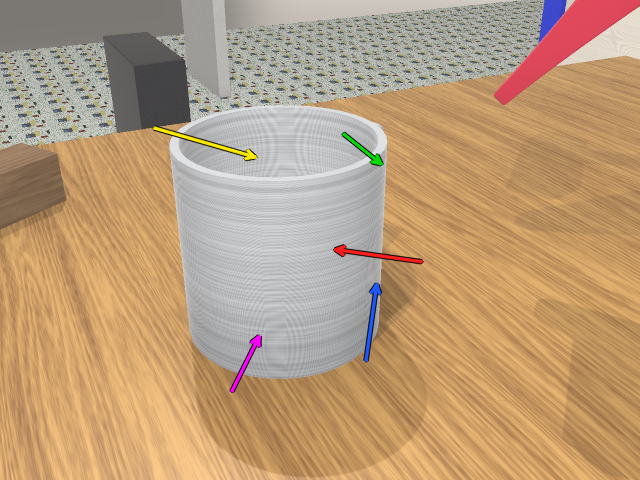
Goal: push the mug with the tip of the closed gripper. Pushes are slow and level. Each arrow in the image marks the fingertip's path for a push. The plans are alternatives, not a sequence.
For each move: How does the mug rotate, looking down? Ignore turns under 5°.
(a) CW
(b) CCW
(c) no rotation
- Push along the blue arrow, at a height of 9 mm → b
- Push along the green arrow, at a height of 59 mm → a
